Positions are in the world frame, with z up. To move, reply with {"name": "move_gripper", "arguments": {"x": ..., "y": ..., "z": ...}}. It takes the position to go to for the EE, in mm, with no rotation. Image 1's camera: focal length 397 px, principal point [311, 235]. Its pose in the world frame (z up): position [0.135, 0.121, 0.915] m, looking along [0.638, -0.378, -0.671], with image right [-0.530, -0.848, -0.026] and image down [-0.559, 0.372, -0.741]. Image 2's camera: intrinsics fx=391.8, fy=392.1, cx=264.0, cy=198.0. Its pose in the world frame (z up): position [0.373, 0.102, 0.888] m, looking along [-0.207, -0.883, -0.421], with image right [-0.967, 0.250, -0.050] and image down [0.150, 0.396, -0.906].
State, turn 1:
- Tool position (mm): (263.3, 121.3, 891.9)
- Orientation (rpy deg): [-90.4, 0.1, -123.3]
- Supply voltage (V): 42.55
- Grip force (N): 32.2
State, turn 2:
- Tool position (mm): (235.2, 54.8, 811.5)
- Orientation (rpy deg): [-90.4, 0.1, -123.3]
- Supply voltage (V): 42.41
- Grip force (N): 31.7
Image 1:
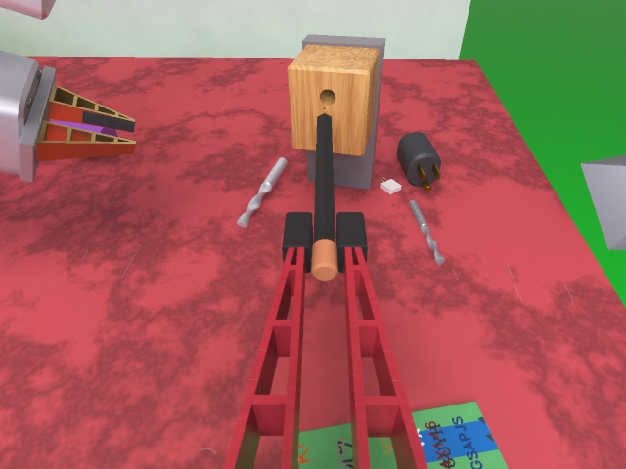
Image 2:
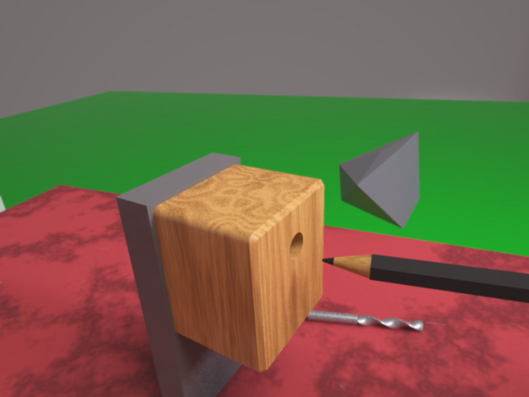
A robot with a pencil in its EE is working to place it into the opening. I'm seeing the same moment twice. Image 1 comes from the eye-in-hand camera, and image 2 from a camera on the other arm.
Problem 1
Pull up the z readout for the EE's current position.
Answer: 811.5
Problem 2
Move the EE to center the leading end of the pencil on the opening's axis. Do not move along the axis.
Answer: {"name": "move_gripper", "arguments": {"x": 235.3, "y": 54.9, "z": 814.4}}
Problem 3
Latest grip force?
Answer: 31.7 N
